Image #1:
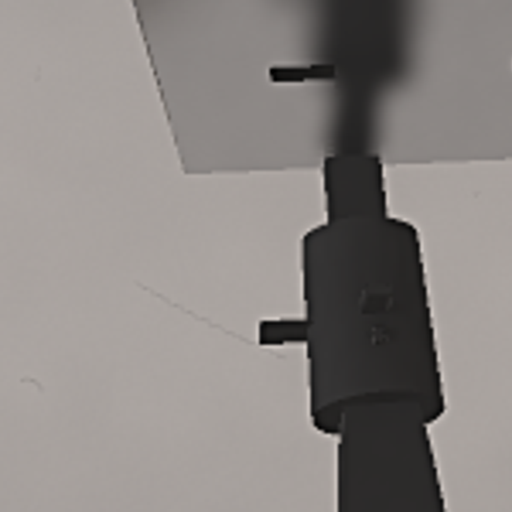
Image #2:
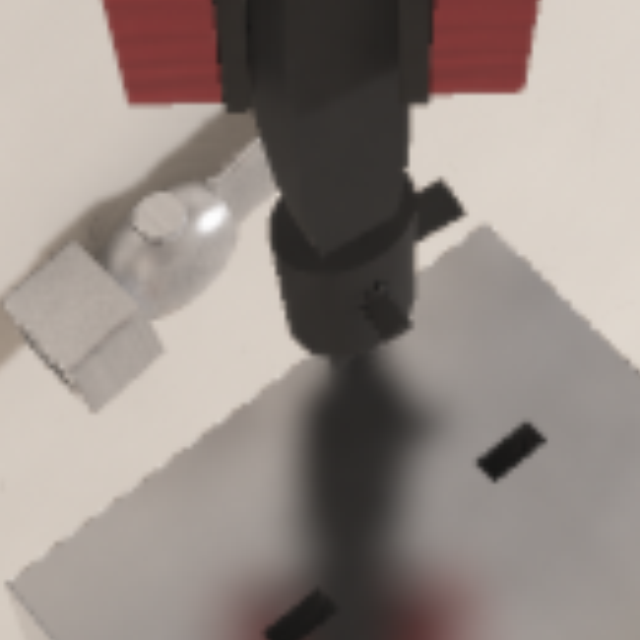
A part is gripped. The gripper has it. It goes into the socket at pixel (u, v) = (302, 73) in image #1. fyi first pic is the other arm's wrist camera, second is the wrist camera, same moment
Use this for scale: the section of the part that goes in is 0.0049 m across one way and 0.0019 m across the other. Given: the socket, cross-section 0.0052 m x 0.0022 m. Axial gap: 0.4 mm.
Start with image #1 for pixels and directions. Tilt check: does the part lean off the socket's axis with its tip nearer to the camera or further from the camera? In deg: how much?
further, 4 degrees

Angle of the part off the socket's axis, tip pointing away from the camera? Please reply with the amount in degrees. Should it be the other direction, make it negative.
4

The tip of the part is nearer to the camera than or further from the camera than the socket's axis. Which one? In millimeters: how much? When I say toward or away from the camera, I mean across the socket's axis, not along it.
further, 13.6 mm

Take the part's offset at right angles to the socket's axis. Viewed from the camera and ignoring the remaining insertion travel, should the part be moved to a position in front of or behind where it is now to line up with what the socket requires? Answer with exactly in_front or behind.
in_front

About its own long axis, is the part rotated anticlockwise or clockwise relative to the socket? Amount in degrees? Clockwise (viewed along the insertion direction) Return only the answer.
clockwise, 9 degrees

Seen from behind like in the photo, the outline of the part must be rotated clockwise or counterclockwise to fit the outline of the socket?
counterclockwise

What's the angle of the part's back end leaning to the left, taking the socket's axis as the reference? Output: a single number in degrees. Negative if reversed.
-5

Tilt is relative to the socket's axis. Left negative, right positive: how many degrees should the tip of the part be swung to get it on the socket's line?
5°
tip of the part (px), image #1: [351, 161]
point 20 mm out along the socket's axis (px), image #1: [298, 305]
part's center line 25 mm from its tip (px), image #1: [380, 432]
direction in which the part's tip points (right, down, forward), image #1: [-0.14, -0.75, 0.65]
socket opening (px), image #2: [510, 451]
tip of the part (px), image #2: [355, 344]
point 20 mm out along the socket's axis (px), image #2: [524, 321]
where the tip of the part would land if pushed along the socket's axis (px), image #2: [355, 346]
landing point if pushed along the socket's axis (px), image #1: [351, 157]

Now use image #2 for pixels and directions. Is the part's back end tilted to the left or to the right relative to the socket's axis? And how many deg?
left, 1 degree
